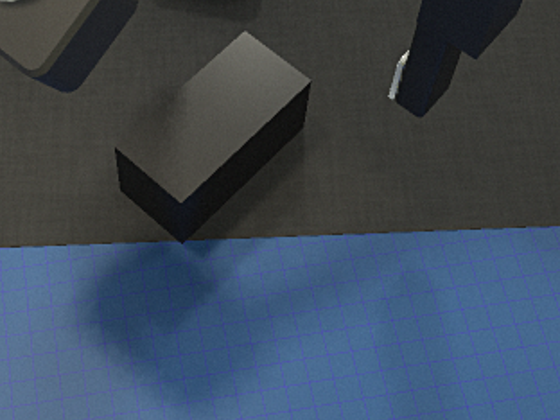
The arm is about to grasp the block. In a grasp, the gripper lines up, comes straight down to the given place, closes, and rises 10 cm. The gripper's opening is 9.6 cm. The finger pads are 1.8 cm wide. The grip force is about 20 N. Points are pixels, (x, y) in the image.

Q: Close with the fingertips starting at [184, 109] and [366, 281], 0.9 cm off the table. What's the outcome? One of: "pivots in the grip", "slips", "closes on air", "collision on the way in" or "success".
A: success
